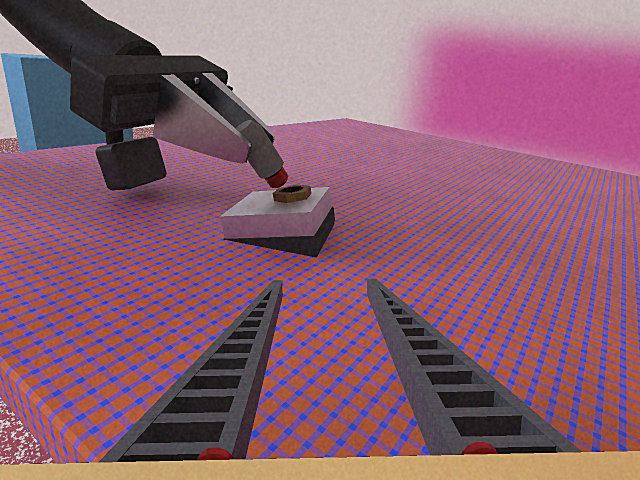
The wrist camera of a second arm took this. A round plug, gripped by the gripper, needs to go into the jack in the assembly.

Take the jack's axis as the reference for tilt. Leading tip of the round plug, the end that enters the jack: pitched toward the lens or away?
Away
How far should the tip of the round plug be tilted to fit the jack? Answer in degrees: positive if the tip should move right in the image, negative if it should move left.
-22°
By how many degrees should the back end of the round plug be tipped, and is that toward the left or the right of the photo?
22°, toward the right.
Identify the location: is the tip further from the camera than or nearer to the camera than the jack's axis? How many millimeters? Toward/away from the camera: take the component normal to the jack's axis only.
Unclear from this view: somewhere between 4.0 mm nearer and 10.0 mm further. A closer look or another angle would help.
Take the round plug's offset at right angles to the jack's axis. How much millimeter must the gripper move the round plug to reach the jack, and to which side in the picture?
7.7 mm to the right
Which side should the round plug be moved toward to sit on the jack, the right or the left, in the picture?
right
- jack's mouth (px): (291, 189)
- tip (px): (280, 183)
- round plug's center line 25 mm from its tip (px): (263, 157)
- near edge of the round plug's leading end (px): (281, 186)
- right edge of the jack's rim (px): (303, 187)
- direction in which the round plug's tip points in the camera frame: [0.46, 0.69, 0.56]
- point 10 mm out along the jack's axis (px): (289, 176)
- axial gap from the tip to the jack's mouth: 5.1 mm
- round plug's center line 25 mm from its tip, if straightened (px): (275, 150)
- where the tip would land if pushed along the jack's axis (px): (281, 189)
